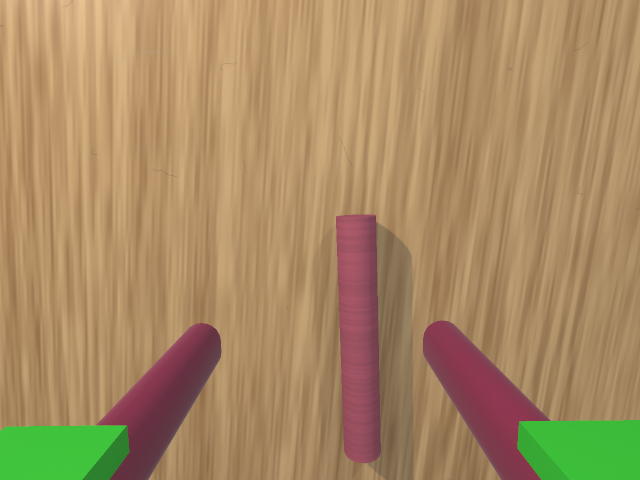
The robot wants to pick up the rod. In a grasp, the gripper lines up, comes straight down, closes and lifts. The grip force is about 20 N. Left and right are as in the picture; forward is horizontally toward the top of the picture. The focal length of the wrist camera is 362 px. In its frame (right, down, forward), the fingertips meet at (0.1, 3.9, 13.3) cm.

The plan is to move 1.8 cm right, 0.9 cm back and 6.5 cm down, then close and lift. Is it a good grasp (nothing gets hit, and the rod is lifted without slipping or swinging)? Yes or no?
No
